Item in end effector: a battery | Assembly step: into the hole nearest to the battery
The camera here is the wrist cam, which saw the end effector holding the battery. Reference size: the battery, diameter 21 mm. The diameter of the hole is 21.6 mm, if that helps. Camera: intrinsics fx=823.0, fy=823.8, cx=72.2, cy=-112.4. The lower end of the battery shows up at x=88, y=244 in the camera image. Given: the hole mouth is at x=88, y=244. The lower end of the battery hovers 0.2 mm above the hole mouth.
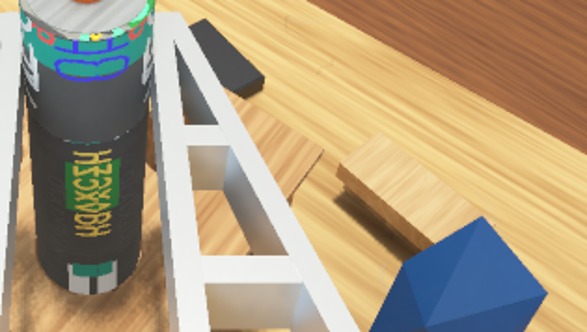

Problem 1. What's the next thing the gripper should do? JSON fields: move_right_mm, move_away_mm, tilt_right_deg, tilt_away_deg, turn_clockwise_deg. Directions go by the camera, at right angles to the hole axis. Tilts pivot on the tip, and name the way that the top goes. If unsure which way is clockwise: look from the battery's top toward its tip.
{"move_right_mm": -0.1, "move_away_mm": 0.1, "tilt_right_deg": 0, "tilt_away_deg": 0, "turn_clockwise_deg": 0}
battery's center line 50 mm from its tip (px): x=87, y=77
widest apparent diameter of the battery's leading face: 104 px
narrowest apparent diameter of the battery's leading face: 97 px
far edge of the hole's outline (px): x=87, y=196
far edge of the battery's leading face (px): x=88, y=198
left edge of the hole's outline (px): x=35, y=244
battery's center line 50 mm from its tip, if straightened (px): x=87, y=77
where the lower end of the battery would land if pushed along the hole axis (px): x=88, y=245
